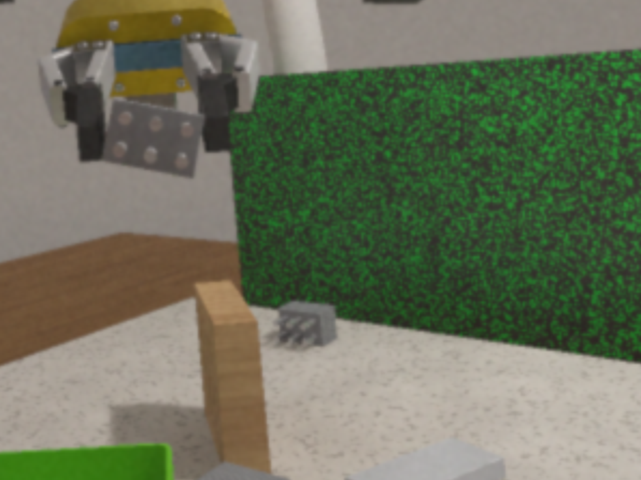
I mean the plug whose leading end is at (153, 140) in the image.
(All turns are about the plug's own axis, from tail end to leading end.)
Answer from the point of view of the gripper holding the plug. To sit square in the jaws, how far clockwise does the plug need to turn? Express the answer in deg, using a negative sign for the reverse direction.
14.7
